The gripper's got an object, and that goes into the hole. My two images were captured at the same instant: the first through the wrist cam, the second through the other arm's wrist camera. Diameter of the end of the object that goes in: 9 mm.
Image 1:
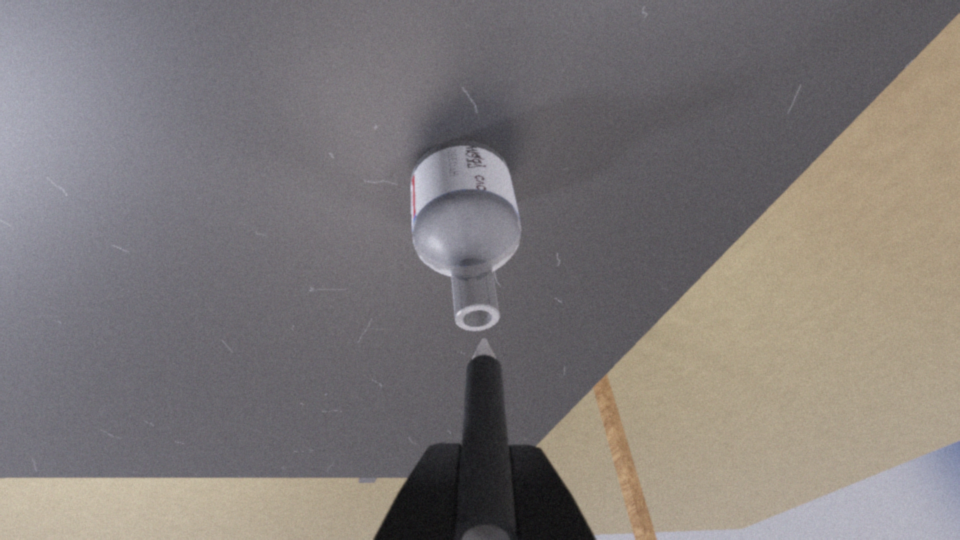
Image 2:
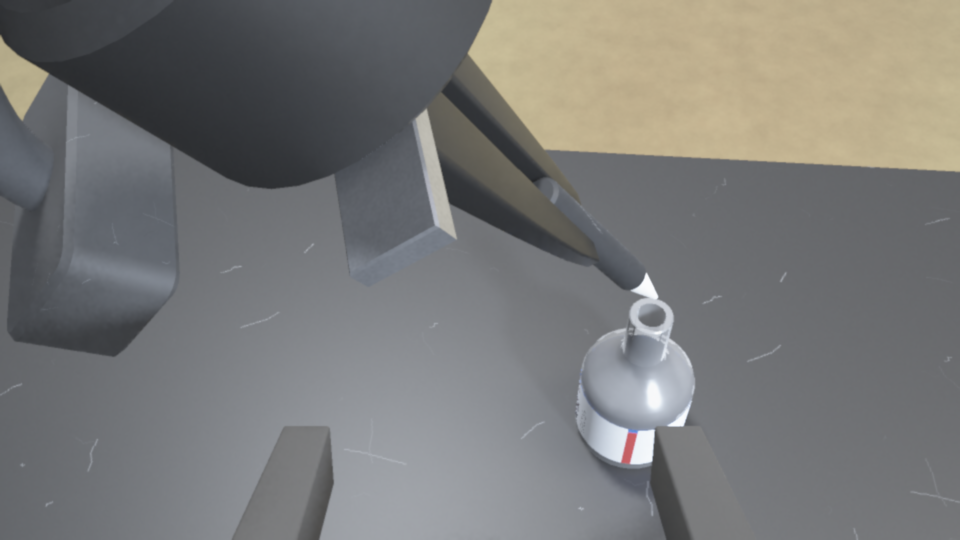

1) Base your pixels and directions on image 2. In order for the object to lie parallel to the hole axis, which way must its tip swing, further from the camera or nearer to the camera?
Nearer
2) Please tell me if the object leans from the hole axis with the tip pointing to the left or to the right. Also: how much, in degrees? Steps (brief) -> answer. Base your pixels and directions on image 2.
Tip at [654, 296]
30 mm back along its center line: [618, 263]
If it were straight, that would be at [668, 237]
The difference has a component of 42.9 px to the left
At about 3.33 px/mm, that's 42.9 / 3.33 = 12.9 mm
Its back end leans asin(12.9 / 30) = 25° that way, so its tip points to the right
Answer: 25° right
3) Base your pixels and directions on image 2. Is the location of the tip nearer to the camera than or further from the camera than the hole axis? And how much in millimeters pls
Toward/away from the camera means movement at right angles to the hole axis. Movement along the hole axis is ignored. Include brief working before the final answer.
Image 2: tip at [654, 296], hole at [651, 315]
Image 1: tip at [484, 340], hole at [477, 318]
Let g be the gap along the axis, d the offset away from image 2's camera, and s the offset to the right in image 2
s ≈ -0.2 mm
In image 2 it looks 6.1 mm out along the axis: 0.6 g + 0.8 d = 6.1
In image 1 it looks 1.2 mm across the axis (right is positive): 0.84 d - 0.55 s = 1.2
Solving: g = 8.4 mm, d = 1.3 mm
Answer: 1.3 mm further
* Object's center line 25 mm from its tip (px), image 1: [484, 379]
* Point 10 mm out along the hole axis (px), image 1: [480, 344]
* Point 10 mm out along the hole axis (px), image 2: [655, 297]
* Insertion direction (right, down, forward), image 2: [0.01, 0.63, 0.77]
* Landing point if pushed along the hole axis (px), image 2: [651, 311]
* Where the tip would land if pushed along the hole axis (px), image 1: [481, 319]
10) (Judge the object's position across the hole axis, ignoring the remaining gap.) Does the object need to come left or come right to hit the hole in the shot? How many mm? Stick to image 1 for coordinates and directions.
Left, 1.2 mm
